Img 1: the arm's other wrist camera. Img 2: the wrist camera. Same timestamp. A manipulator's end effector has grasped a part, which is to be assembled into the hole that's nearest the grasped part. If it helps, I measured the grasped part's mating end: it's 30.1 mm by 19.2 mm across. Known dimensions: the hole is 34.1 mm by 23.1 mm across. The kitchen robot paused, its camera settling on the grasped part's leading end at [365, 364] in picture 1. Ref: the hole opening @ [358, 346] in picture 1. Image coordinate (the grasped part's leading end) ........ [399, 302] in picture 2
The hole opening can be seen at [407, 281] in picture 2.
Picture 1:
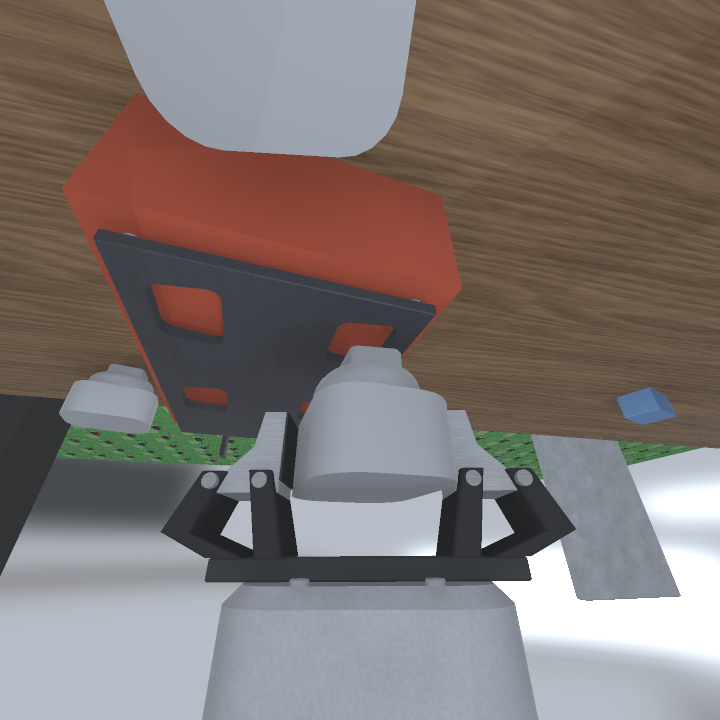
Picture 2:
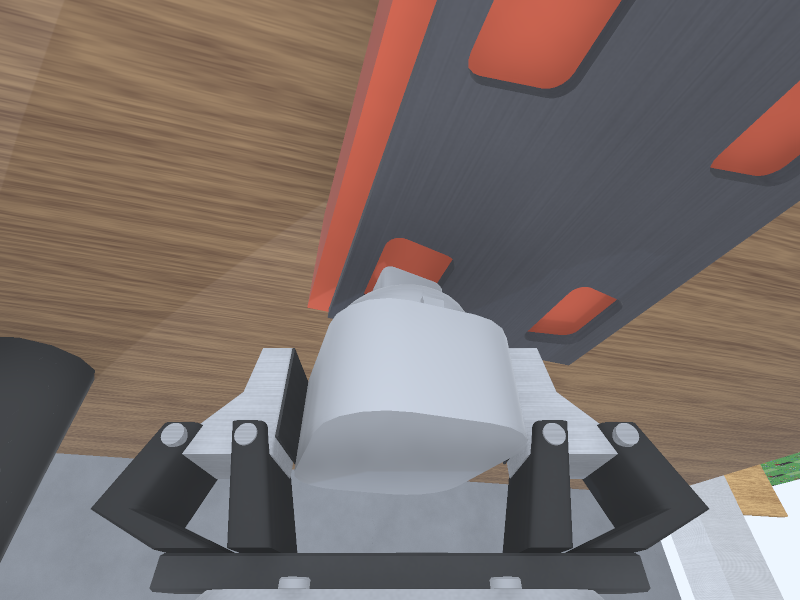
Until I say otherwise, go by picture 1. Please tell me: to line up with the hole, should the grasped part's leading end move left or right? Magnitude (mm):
Left, 3 mm
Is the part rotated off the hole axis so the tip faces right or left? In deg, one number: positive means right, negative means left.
0
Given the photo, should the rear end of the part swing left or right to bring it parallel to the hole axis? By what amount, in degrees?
0°
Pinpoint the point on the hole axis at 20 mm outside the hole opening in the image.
[358, 390]
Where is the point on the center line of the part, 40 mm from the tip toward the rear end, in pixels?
[366, 467]
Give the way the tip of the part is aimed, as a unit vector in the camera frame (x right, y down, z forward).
[0.00, -0.86, 0.51]
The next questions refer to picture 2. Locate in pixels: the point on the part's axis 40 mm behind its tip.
[399, 431]
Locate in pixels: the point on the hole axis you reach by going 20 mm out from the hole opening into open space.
[408, 333]
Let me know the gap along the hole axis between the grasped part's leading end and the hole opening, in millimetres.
8 mm
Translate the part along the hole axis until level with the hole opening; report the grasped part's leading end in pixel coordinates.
[399, 281]
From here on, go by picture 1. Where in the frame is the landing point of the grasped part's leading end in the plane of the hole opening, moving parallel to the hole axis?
[364, 346]
